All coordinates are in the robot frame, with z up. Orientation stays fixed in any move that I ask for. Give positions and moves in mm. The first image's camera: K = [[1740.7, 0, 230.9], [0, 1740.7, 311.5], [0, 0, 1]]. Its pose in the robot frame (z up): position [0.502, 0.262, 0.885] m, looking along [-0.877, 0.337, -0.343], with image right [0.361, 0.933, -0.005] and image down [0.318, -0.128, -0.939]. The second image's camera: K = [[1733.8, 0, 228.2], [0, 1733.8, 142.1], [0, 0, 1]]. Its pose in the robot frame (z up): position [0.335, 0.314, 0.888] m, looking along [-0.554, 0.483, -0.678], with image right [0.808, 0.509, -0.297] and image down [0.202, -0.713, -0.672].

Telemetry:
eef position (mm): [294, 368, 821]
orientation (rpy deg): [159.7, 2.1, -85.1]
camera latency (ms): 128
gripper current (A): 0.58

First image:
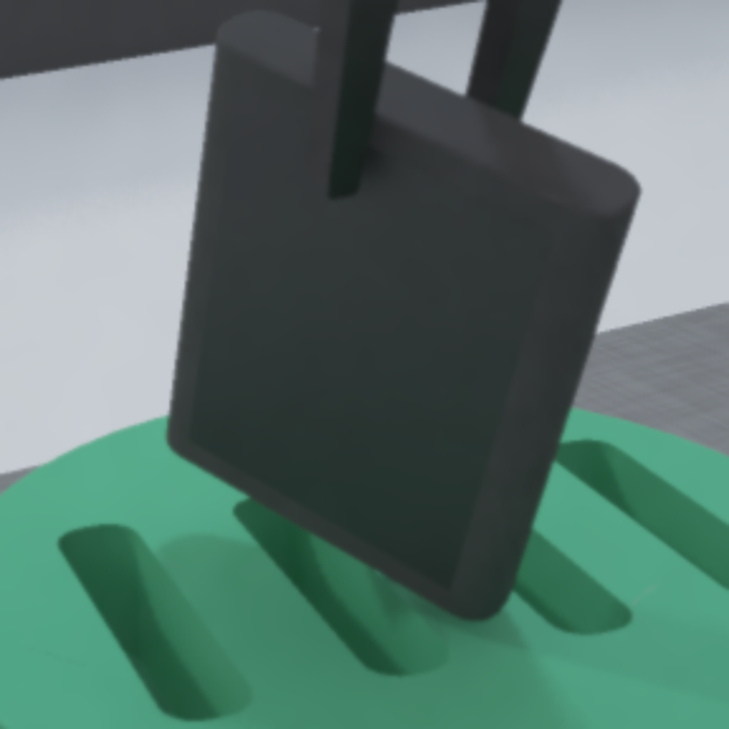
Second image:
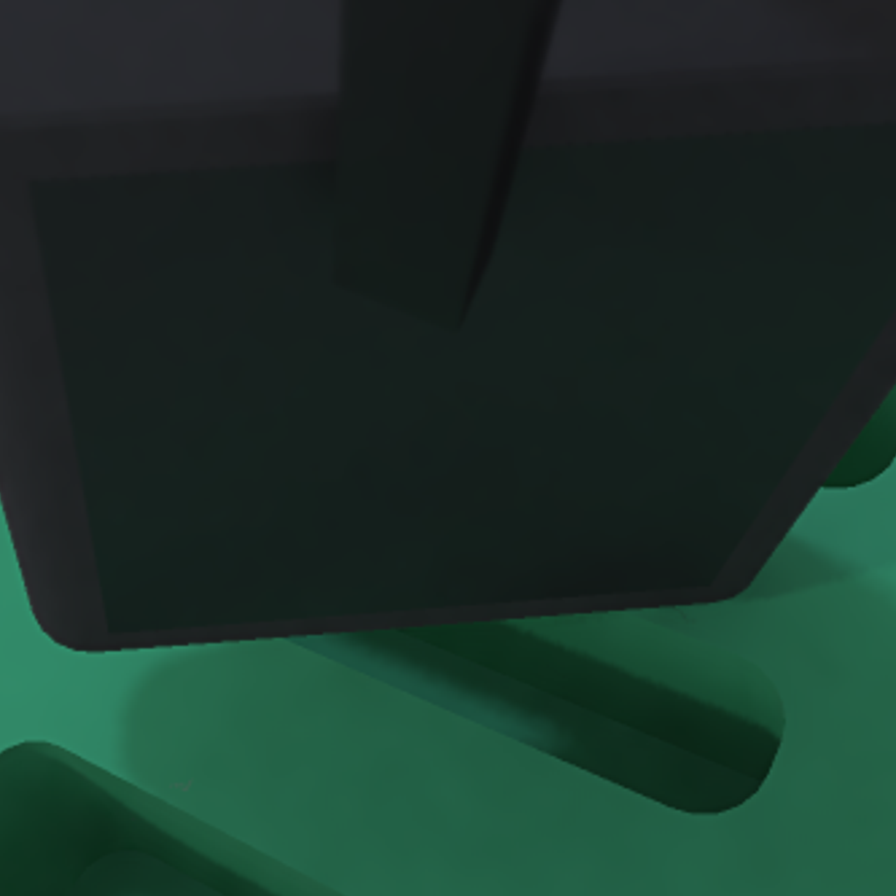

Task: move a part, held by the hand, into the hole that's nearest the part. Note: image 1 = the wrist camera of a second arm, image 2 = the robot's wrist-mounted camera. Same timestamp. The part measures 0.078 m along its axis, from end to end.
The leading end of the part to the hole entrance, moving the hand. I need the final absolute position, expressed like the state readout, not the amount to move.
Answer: [294, 368, 809]

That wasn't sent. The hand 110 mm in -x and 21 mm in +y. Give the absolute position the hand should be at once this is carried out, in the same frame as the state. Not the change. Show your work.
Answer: Now at [294, 368, 821]
Move by [-110, 21, 0]
x: 294 - 110 = 184
y: 368 + 21 = 389
z: 821 + 0 = 821
Final answer: [184, 389, 821]
